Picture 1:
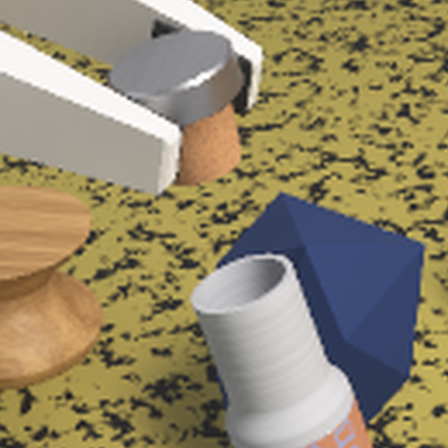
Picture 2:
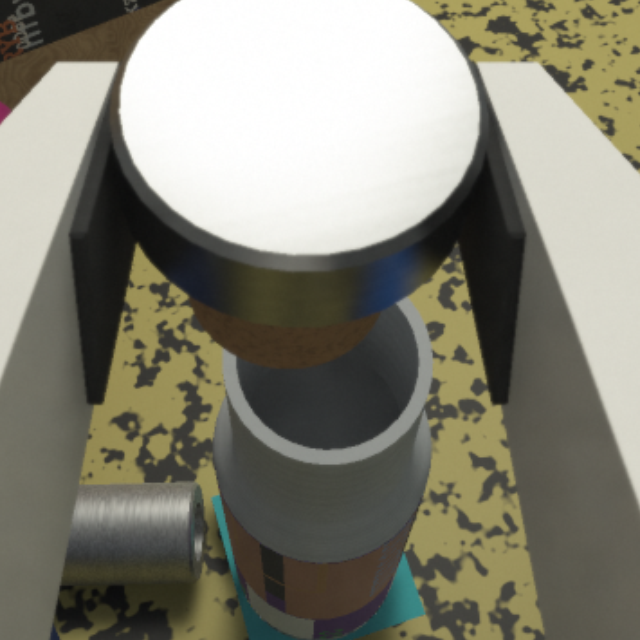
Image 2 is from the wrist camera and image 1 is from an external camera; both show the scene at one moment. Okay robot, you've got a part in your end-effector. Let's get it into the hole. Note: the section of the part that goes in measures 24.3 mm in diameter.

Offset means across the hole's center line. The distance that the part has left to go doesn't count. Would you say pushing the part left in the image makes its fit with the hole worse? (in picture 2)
Yes
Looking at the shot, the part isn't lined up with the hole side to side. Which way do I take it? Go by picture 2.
Right
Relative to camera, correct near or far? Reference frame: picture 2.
Far
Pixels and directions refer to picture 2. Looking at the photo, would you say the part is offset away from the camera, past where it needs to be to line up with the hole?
No
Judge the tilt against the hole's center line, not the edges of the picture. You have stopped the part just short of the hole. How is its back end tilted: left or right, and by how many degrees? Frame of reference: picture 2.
Right, 3°
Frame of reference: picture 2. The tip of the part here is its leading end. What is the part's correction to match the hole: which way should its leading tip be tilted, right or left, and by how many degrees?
Right, 3 degrees
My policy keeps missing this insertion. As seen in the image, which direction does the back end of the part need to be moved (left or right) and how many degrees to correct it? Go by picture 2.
Left, 3 degrees
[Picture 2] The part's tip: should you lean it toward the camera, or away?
away
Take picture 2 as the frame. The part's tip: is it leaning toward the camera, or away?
toward
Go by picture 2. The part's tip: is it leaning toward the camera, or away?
toward
